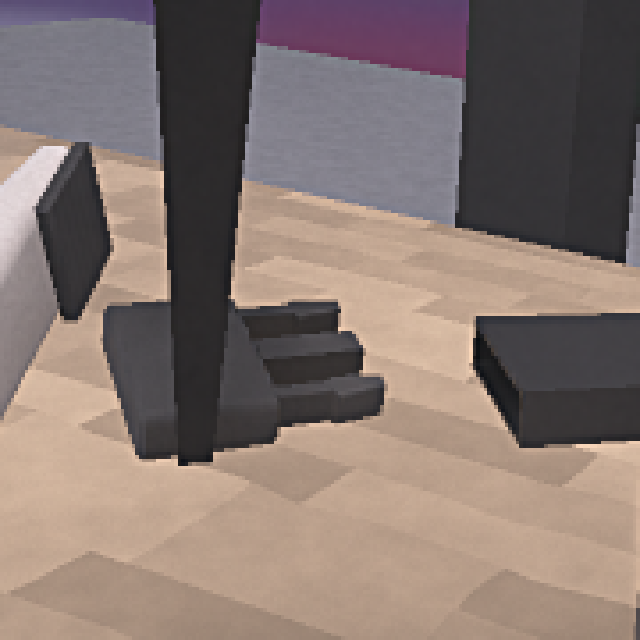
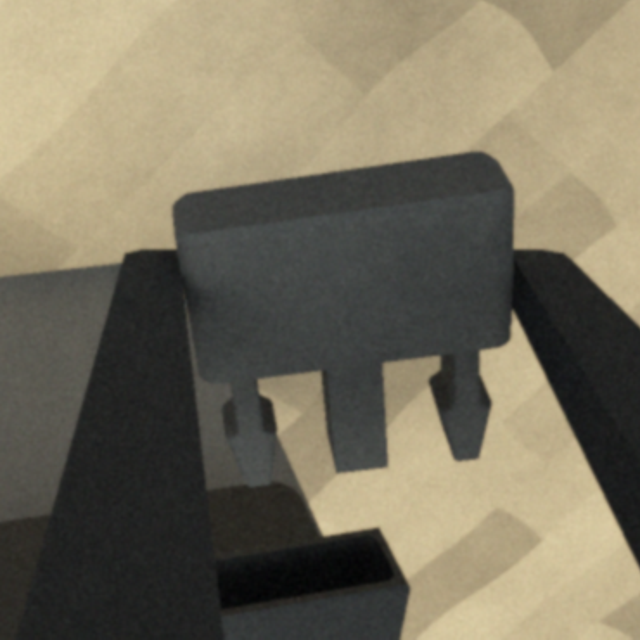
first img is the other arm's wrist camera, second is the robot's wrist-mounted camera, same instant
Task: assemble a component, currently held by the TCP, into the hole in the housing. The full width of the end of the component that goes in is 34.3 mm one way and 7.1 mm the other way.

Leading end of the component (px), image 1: [357, 355]
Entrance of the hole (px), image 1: [495, 379]
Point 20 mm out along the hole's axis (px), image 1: [392, 383]
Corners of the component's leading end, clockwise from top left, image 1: [335, 299], [386, 383], [381, 416], [332, 329]
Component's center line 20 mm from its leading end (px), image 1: [253, 365]
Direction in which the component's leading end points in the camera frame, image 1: [0.86, -0.04, 0.51]
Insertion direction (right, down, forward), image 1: [0.94, 0.00, 0.35]
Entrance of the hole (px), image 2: [272, 575]
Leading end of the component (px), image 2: [357, 452]
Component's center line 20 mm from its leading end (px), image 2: [348, 342]
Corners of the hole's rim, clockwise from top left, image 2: [148, 571], [374, 534], [397, 579], [161, 620]
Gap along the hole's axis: 25.2 mm
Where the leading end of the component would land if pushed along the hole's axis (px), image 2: [337, 578]
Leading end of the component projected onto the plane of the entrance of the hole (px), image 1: [485, 350]
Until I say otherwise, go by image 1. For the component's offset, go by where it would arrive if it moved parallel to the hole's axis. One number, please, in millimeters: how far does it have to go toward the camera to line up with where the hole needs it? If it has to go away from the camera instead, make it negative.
+7.6 mm
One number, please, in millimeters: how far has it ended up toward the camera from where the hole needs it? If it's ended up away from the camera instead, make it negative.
-7.6 mm
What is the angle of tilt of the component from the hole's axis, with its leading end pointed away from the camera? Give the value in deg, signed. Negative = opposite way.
10
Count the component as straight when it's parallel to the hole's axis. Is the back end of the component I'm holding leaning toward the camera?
Yes.
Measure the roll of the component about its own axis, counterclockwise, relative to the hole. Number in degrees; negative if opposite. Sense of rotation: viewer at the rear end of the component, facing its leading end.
-11
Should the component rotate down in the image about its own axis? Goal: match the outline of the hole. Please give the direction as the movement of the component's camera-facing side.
No
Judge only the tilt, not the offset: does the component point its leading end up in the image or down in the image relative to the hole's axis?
Up
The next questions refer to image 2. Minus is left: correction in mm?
-9.2 mm
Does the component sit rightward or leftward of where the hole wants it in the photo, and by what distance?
Rightward, 9.2 mm
